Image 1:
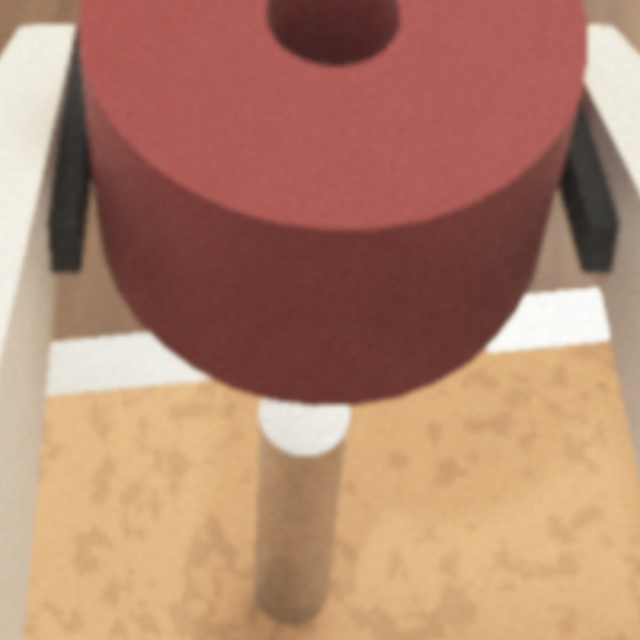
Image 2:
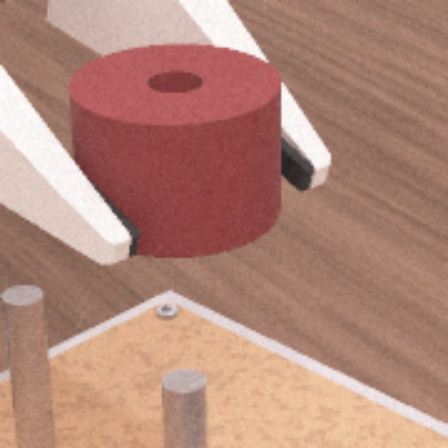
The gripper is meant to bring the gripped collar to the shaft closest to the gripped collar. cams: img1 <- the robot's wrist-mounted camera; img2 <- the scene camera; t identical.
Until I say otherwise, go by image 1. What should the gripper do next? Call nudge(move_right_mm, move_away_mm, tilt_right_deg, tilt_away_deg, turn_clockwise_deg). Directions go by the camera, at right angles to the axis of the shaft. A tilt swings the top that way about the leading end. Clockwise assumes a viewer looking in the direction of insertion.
nudge(0.0, 0.0, 0, 0, 0)
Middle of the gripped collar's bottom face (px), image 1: [318, 205]
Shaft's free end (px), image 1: [303, 413]
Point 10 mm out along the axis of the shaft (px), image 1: [308, 355]
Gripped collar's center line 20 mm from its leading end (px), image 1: [331, 29]
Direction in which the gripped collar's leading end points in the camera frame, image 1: [0.00, 0.69, 0.73]
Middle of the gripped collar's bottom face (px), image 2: [179, 211]
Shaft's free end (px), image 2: [184, 380]
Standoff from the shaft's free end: 31.9 mm
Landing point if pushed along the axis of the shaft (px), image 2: [184, 380]
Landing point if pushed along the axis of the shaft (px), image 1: [303, 412]
